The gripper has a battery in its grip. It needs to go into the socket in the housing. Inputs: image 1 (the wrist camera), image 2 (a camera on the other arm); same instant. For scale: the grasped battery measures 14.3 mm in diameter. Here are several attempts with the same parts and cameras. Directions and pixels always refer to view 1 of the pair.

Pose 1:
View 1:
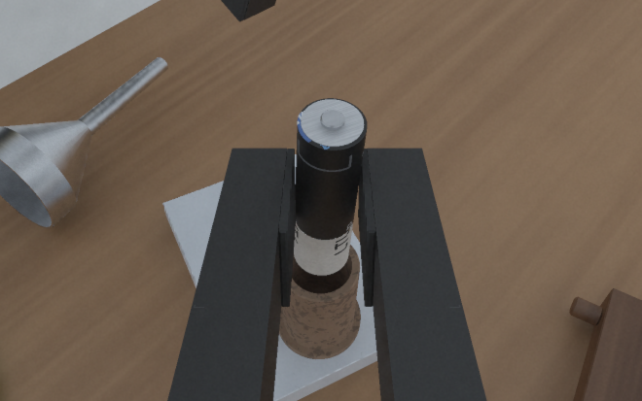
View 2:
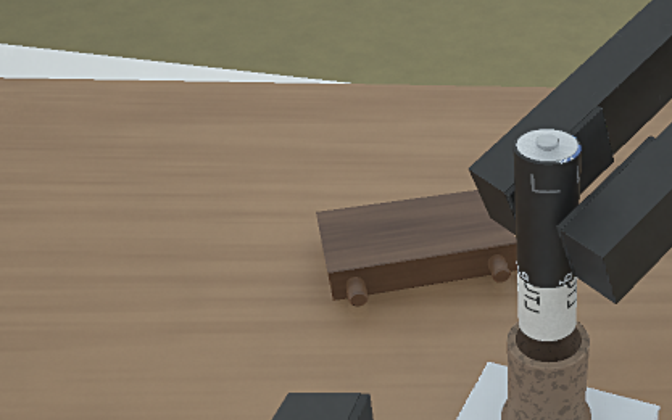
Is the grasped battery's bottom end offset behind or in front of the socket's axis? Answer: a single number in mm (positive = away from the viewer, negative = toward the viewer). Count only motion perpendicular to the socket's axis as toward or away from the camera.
0.5

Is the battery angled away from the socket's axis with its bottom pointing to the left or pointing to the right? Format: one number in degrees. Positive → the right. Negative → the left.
-2

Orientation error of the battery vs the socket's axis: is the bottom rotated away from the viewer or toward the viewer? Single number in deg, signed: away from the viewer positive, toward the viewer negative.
0

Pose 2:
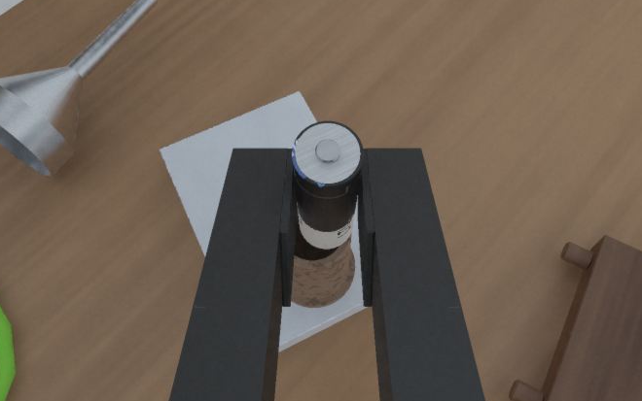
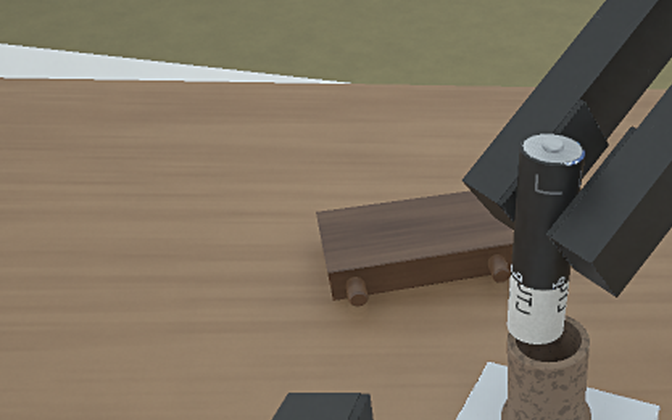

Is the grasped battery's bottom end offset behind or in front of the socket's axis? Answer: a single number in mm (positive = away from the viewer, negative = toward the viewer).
1.1

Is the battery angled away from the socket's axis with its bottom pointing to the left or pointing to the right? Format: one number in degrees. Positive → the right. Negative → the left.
0

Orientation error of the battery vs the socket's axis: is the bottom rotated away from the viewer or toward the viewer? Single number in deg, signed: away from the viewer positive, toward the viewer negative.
6

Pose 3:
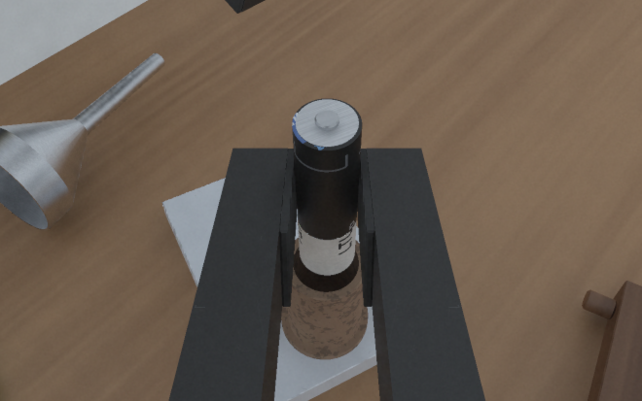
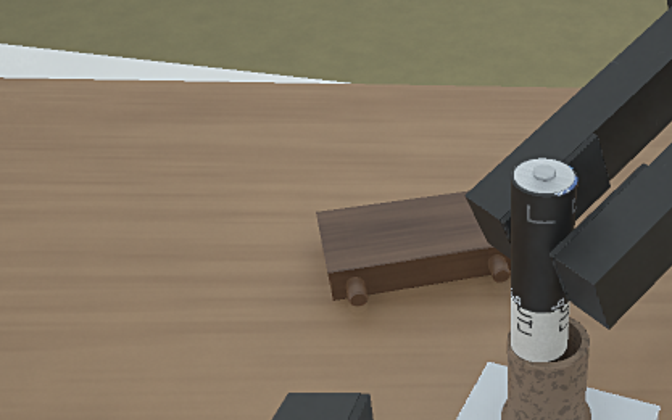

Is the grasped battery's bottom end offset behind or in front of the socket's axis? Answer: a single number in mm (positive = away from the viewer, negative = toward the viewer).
3.0

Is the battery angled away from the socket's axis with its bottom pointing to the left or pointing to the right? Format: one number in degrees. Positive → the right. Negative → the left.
1

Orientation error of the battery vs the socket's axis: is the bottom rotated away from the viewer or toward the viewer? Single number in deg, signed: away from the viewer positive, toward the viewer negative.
0

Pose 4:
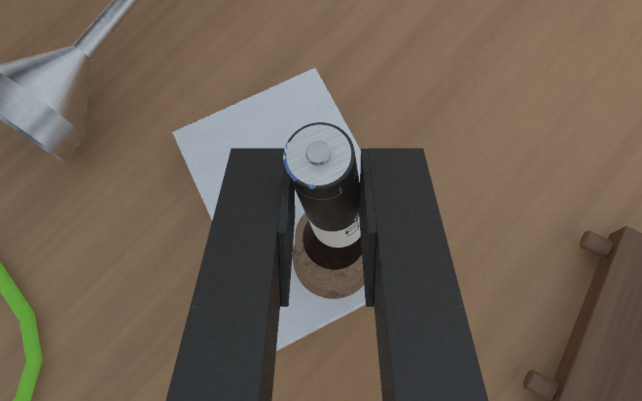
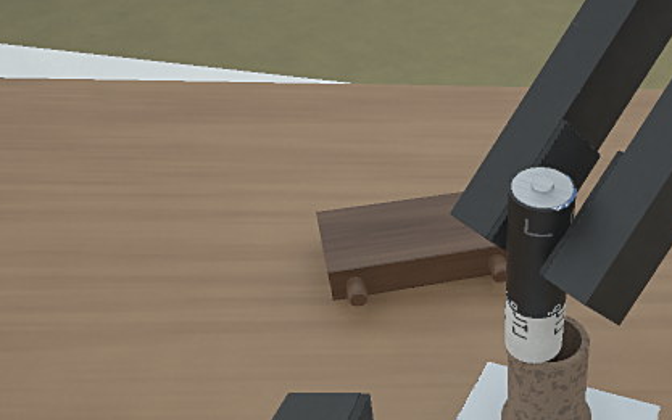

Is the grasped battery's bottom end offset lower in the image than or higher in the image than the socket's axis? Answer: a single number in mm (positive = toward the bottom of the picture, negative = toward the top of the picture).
-4.2

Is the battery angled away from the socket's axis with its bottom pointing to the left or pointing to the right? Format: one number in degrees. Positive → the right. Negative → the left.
5

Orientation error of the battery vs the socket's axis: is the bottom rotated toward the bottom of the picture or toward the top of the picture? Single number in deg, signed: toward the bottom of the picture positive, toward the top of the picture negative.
3

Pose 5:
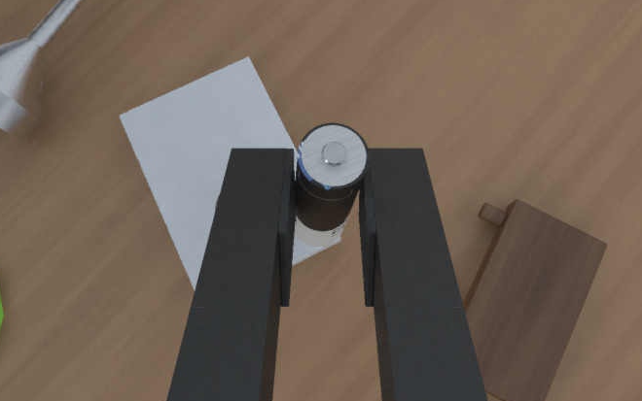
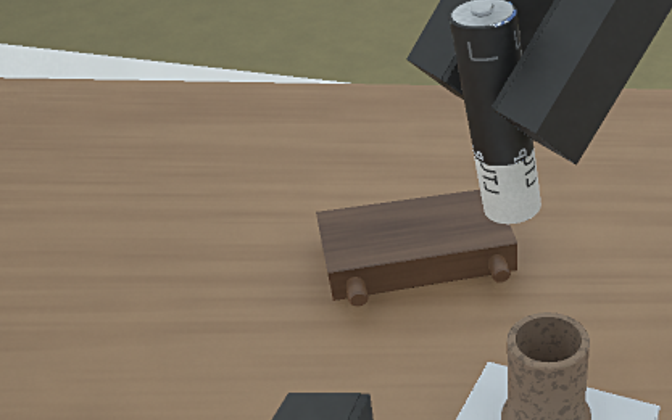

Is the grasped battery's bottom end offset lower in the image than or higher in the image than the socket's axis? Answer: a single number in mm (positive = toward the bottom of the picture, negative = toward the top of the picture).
7.7

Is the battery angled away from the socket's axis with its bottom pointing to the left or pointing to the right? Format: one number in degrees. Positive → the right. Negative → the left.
-4

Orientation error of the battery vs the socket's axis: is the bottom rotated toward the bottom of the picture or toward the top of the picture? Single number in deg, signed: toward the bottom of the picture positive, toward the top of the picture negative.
5

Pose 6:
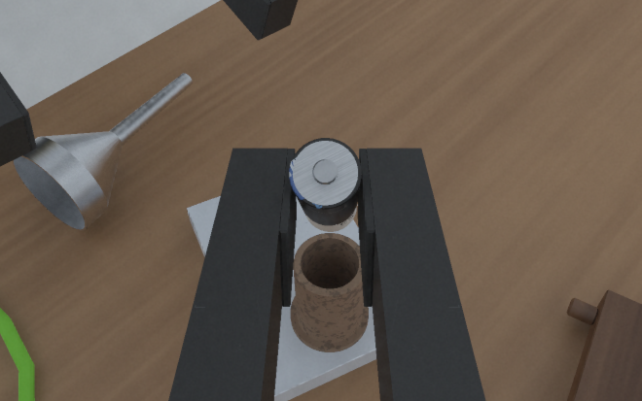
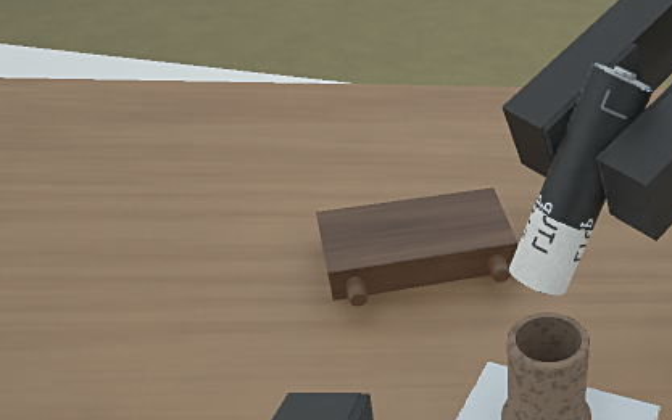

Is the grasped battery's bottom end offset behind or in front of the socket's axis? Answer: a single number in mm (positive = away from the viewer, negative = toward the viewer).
4.5

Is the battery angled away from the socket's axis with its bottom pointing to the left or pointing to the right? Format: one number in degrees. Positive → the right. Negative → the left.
1

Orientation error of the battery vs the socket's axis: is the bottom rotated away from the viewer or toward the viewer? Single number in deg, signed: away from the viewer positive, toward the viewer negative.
29
